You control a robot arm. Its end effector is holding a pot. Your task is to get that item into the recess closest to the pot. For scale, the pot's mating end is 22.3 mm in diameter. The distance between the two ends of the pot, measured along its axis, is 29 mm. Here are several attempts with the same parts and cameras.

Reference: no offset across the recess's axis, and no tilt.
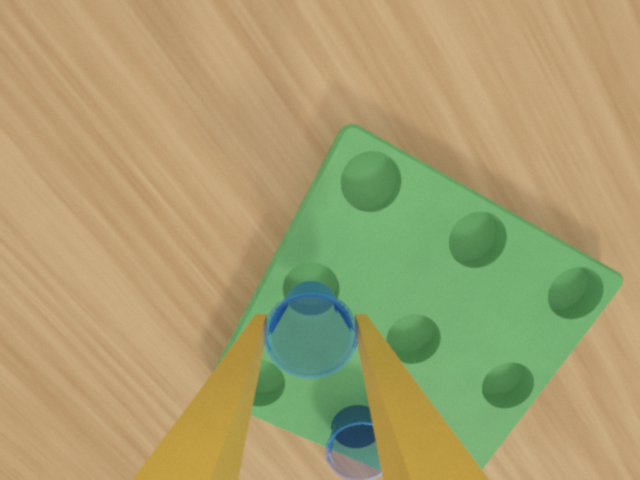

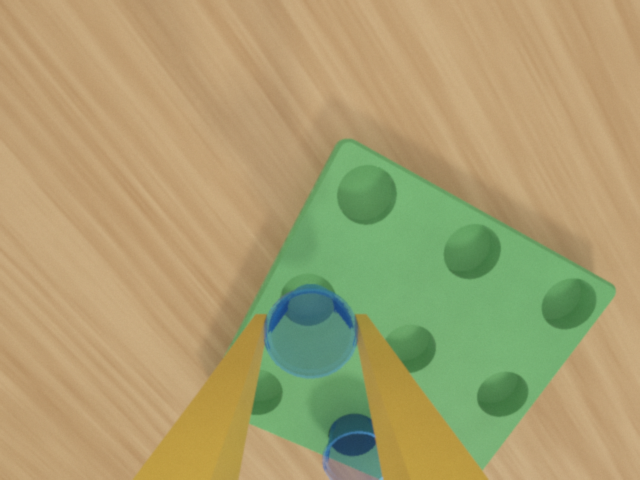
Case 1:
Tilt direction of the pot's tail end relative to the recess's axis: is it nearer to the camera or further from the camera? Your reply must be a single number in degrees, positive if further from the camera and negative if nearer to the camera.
-5
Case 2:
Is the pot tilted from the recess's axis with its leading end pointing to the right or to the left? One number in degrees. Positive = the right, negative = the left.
0
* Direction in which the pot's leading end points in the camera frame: [-0.02, -0.16, 0.99]

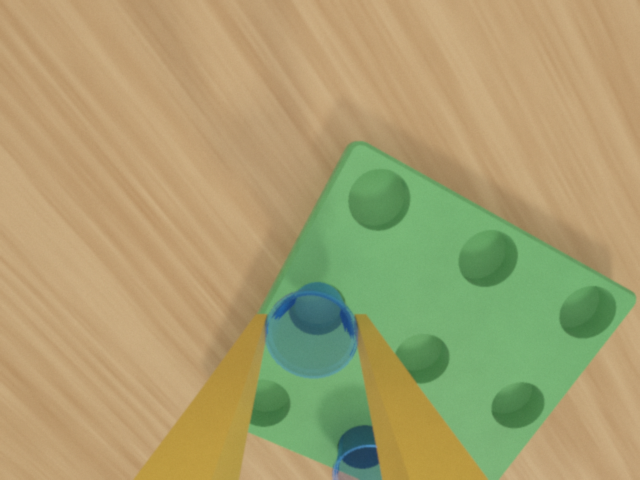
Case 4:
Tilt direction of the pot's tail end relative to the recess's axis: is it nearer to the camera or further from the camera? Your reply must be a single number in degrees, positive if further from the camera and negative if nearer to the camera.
-2
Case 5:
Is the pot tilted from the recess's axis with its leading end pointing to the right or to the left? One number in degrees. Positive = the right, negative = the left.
6
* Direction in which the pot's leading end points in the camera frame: [0.09, -0.21, 0.97]

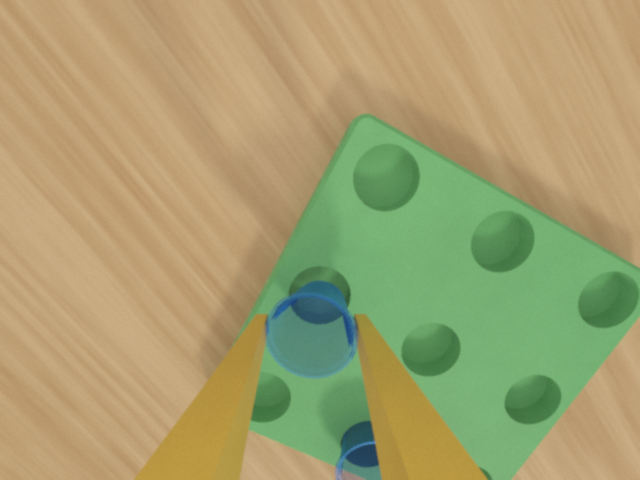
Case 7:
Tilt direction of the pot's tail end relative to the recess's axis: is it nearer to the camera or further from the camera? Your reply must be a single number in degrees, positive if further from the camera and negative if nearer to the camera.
0
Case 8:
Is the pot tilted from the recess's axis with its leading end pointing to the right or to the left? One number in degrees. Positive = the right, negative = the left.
9
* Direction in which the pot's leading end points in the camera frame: [0.13, -0.26, 0.96]

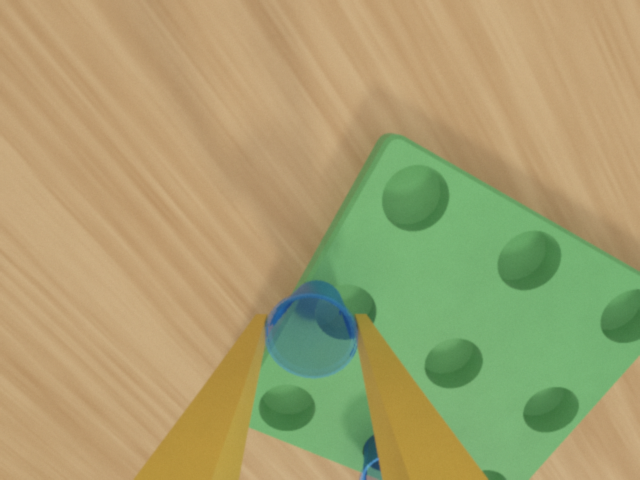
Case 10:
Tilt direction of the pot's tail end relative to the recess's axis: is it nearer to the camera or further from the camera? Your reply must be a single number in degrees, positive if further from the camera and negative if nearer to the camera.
-3
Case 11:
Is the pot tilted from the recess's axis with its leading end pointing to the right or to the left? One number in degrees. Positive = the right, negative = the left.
5
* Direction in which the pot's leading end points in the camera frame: [0.08, -0.27, 0.96]
